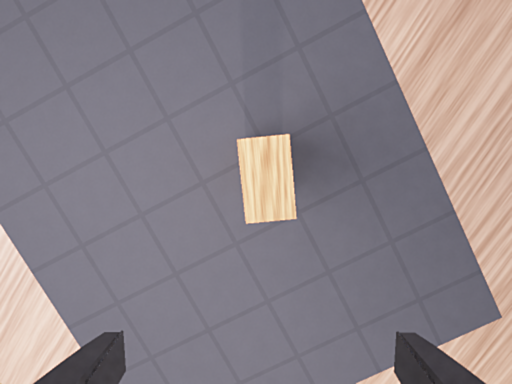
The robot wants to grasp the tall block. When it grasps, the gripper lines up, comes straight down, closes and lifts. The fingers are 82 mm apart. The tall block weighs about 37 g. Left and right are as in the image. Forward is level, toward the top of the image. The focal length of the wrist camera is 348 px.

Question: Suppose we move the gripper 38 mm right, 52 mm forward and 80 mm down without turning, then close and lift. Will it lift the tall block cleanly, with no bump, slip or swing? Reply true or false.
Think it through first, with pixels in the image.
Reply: Open fingertips: [253, 161] and [415, 161]
Their height above the table: 48 mm
Way in: a finger hits the tall block at [249, 152].
Answer: false

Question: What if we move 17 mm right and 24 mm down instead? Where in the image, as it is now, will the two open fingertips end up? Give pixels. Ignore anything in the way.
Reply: [194, 311] and [415, 311]

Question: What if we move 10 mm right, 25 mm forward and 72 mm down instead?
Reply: [195, 217] and [361, 217]
